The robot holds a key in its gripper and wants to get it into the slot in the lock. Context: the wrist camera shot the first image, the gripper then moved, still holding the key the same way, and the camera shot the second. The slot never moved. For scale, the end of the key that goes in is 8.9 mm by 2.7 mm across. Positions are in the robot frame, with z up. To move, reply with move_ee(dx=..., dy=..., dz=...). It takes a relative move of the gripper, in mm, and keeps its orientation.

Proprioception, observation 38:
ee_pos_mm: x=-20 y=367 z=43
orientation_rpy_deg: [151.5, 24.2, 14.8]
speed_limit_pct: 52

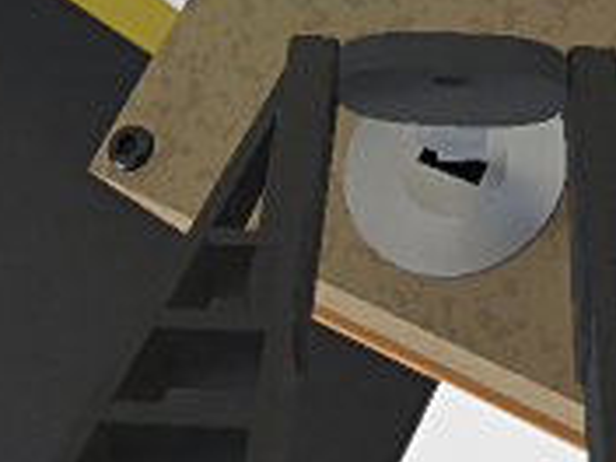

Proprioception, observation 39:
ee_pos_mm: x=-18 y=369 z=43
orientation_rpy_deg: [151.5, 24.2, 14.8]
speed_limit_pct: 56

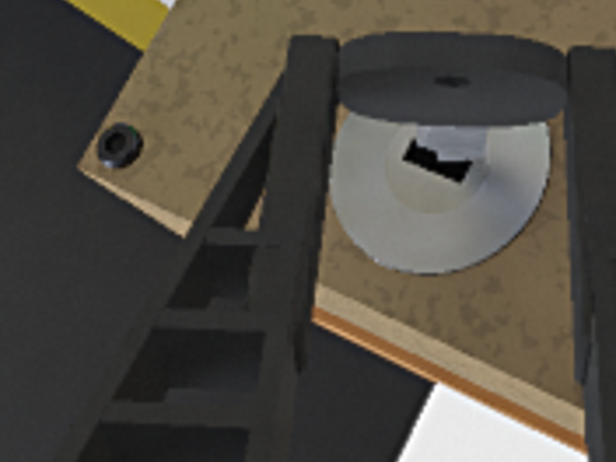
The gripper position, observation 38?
x=-20 y=367 z=43

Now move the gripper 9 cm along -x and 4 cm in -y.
move_ee(dx=-90, dy=-40, dz=0)
